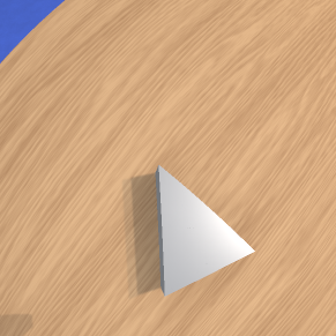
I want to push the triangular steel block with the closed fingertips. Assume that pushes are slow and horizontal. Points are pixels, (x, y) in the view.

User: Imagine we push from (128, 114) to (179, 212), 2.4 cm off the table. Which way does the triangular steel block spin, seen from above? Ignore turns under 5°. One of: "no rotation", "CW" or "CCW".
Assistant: no rotation
